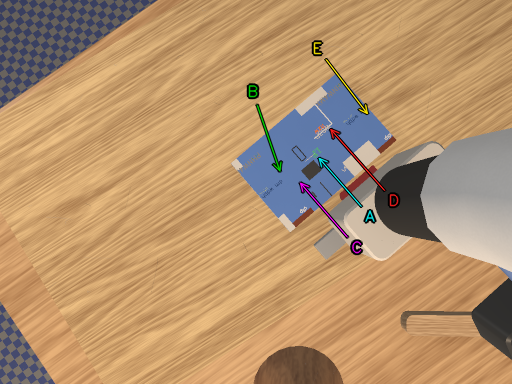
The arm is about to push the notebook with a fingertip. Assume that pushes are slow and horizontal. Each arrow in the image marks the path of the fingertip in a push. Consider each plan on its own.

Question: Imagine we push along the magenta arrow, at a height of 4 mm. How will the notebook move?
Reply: It slides, and turns clockwise by about 15° (seen from above).

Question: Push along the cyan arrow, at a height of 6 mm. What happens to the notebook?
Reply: It slides along with almost no turn.
